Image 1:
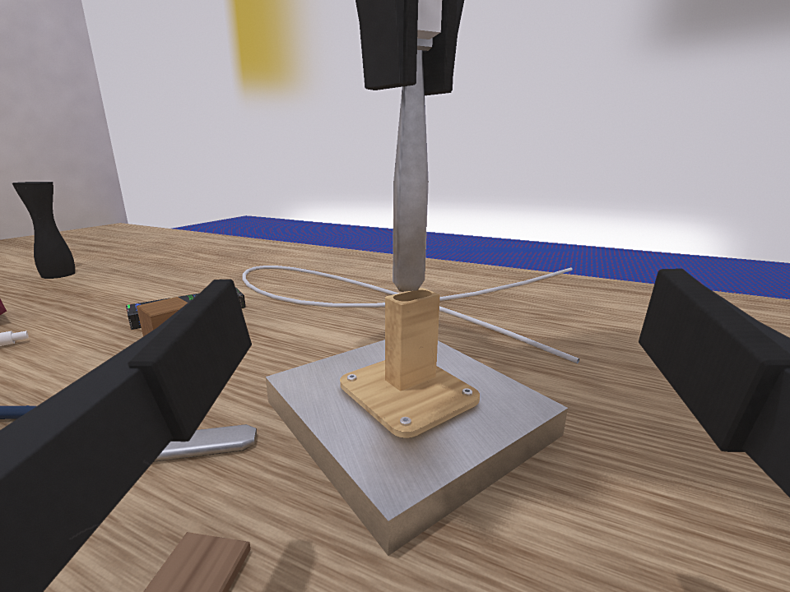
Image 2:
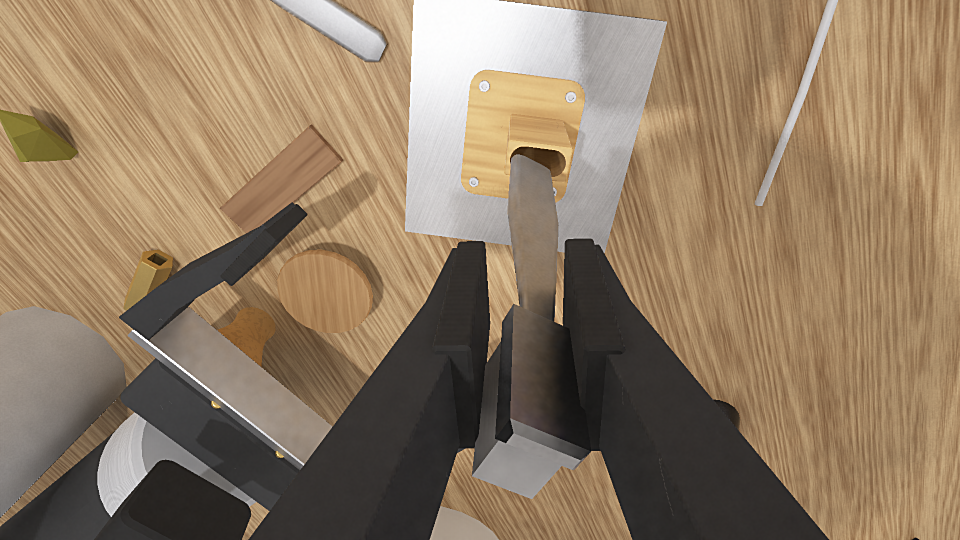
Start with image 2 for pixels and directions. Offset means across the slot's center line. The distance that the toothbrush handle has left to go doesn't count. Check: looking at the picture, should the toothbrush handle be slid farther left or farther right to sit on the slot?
Farther right

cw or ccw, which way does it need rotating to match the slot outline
ccw

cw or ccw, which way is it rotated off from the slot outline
cw

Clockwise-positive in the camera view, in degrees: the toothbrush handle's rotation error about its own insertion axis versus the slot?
19.3°

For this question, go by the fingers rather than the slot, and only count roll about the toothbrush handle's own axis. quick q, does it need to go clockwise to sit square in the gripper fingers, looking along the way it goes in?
no

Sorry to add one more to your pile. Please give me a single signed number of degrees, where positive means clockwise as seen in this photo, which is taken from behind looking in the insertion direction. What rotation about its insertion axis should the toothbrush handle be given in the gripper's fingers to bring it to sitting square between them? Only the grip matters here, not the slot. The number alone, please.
-29.2

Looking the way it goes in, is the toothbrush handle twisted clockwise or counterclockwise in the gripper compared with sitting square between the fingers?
It's twisted clockwise in the gripper.
